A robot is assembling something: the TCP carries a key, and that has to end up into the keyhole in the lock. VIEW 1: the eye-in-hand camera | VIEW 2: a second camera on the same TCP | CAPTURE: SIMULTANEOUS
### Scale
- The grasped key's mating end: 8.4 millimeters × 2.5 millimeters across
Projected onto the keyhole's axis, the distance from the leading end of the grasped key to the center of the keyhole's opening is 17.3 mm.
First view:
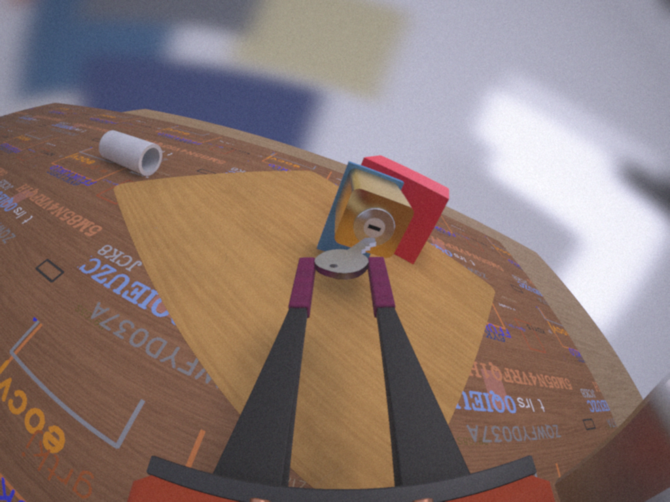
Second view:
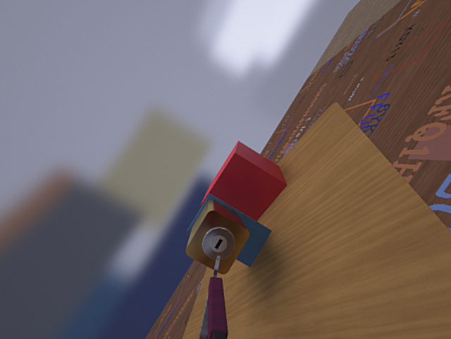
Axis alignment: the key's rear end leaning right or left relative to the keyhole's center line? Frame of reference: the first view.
left
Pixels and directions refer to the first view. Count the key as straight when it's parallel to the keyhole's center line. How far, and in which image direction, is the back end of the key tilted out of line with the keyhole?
27° to the left
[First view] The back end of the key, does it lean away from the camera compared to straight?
No
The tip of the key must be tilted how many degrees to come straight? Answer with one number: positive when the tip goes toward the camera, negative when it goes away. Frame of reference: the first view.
+16°
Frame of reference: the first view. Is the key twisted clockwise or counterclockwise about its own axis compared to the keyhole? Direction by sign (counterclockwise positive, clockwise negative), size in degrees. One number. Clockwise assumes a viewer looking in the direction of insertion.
20
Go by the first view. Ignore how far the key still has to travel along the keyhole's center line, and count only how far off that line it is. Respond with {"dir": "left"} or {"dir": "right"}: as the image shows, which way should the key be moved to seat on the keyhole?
{"dir": "right"}
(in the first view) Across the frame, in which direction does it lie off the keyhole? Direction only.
left
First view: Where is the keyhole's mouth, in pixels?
(374, 227)
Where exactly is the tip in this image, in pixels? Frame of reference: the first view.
(373, 239)
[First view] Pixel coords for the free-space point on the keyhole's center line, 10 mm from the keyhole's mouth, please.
(376, 234)
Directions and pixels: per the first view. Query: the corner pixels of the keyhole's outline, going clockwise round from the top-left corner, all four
(369, 223), (381, 228), (379, 231), (367, 227)
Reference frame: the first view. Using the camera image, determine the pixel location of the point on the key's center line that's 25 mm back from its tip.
(354, 254)
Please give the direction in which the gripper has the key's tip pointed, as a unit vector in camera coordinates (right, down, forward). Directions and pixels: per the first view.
[0.52, -0.34, 0.78]
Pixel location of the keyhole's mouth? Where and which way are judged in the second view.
(218, 243)
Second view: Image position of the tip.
(218, 256)
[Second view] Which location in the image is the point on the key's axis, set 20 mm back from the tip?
(213, 283)
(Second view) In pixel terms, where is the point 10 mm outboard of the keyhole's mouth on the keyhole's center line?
(219, 249)
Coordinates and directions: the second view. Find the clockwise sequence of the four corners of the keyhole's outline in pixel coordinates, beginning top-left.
(219, 238), (222, 240), (217, 249), (214, 247)
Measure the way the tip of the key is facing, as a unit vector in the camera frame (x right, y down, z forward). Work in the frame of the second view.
[0.15, -0.49, 0.86]
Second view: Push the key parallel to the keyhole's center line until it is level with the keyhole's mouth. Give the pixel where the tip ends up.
(217, 246)
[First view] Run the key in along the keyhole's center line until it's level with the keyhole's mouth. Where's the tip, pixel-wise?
(370, 227)
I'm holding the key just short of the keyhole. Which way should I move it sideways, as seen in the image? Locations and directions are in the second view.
Right.
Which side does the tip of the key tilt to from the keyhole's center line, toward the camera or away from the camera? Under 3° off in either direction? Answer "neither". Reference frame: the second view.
toward
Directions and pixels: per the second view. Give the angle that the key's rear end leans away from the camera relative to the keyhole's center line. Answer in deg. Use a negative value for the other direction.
28
